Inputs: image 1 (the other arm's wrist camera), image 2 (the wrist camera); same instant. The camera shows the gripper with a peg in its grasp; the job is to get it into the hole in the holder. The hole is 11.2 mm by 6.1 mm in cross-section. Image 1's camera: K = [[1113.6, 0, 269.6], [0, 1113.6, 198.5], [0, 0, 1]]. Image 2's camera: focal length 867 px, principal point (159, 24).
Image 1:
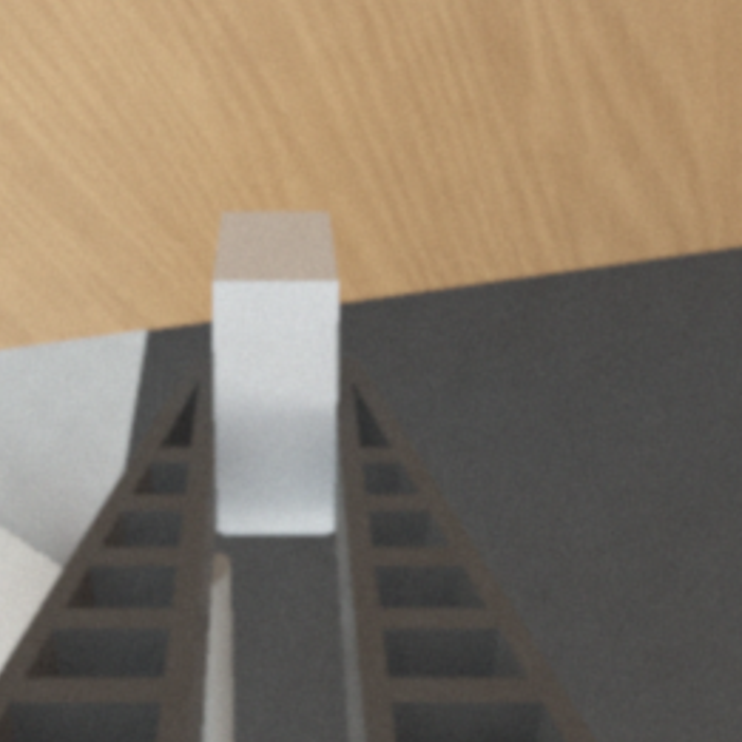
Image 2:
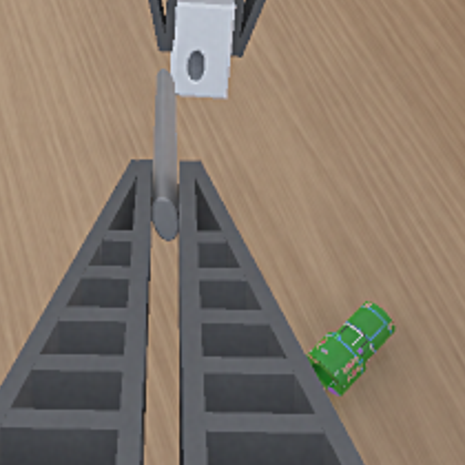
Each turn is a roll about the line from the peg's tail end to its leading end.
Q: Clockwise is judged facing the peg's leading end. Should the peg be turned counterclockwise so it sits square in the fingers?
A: Yes
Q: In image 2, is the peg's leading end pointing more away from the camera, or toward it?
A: Away
